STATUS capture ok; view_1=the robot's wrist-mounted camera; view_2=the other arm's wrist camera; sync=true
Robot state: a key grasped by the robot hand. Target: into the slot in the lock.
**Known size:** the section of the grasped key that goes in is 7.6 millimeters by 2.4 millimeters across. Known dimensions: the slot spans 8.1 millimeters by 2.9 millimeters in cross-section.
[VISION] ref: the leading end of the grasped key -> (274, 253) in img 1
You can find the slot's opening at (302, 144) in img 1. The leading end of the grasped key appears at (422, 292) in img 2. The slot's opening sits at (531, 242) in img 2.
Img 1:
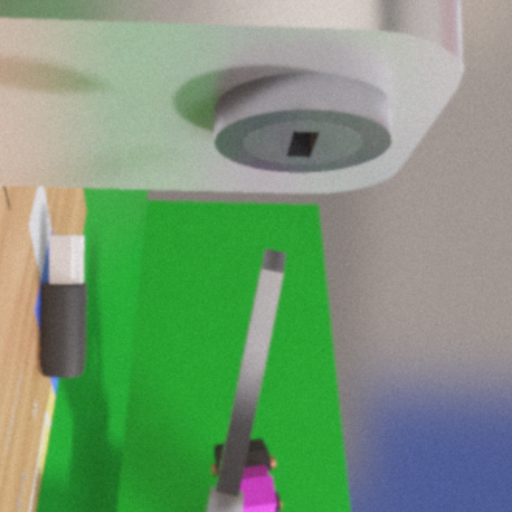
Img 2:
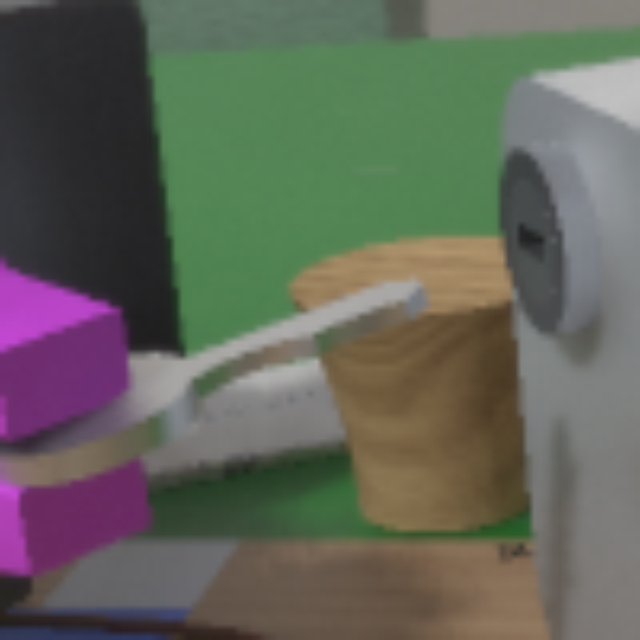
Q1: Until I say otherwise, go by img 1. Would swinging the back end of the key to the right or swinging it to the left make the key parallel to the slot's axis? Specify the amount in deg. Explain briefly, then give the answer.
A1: Tip at (274, 253)
20 mm back along its center line: (239, 429)
If it were straight, that would be at (273, 433)
The difference has a component of 34.5 px to the left
At about 9.27 px/mm, that's 34.5 / 9.27 = 3.7 mm
Its back end leans asin(3.7 / 20) = 11° that way, so its tip points to the right
Answer: 11 degrees right

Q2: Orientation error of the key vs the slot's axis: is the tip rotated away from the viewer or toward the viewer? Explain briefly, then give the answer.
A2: If it were straight, the key would be seen about 77° from end-on
It's seen about 76° from end-on
Its back end leans 77 - 76 = 1° toward the viewer, so its tip points away from the viewer
Answer: away

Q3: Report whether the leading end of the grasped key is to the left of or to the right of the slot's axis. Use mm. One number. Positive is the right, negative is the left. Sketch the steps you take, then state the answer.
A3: Tip at (274, 253), slot at (302, 144)
Gap along the axis ≈ 12.8 mm
Pushed straight in, it lands at (275, 145)
Its miss has a component of 26.8 px to the left
Scale that way ≈ 8.68 px/mm
Offset = 26.8 / 8.68 = 3.1 mm
Answer: -3.1

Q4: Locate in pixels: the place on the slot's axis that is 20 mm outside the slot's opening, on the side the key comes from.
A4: (302, 316)

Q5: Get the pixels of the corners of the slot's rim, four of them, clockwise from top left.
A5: (293, 130), (319, 131), (310, 156), (286, 156)

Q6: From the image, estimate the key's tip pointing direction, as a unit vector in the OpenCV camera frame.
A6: [0.20, -0.96, 0.21]

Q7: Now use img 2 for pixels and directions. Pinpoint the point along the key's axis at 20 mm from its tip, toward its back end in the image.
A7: (247, 358)

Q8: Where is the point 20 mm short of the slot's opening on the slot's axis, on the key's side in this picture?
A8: (353, 275)

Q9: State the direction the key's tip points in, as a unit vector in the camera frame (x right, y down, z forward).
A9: [0.92, -0.36, 0.14]

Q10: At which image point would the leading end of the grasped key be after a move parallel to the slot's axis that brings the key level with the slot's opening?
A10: (535, 271)

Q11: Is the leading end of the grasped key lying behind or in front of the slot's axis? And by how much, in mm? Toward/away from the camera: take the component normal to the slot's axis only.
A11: 0.3 mm behind

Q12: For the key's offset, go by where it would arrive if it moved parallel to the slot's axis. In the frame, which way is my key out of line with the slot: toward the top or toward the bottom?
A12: bottom

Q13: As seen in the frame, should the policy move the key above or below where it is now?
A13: Above
